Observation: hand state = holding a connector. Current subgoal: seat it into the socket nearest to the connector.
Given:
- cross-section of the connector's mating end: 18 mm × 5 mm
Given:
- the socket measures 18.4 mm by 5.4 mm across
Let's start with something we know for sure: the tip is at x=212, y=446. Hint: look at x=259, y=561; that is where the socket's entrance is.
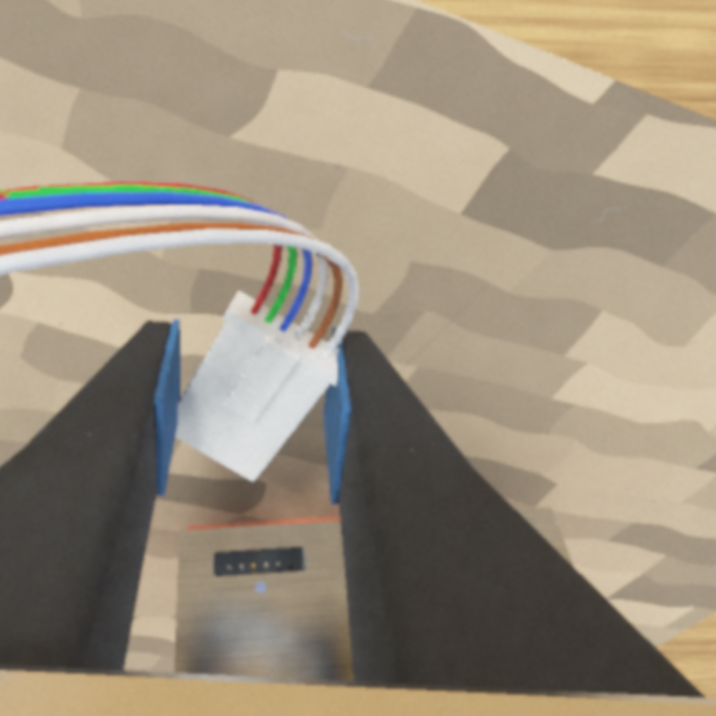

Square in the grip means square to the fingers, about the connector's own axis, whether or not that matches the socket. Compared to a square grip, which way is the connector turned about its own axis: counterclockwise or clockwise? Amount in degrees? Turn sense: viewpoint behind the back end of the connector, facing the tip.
clockwise, 16°

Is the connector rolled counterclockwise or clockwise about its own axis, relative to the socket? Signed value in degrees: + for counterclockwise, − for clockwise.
-21

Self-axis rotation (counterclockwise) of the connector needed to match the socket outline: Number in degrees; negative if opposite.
21

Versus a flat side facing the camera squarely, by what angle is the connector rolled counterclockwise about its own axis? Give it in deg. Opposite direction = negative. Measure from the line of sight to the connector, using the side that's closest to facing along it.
7

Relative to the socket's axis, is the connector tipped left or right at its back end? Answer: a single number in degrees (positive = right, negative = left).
27

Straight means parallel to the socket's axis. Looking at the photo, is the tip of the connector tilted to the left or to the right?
To the left.

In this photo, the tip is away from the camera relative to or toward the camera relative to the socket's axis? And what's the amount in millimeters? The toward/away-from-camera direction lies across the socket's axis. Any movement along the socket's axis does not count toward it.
away, 4.1 mm

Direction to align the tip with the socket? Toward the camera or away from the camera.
toward

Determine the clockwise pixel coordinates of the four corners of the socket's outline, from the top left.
x=213, y=551, x=304, y=546, x=306, y=571, x=213, y=577

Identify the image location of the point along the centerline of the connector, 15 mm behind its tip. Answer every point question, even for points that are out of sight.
x=248, y=393

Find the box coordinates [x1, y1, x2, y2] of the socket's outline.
[213, 546, 306, 577]

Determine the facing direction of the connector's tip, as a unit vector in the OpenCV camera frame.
[-0.43, 0.67, 0.61]

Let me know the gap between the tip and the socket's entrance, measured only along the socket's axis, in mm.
33.8 mm

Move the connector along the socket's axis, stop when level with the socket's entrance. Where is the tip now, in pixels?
x=225, y=546
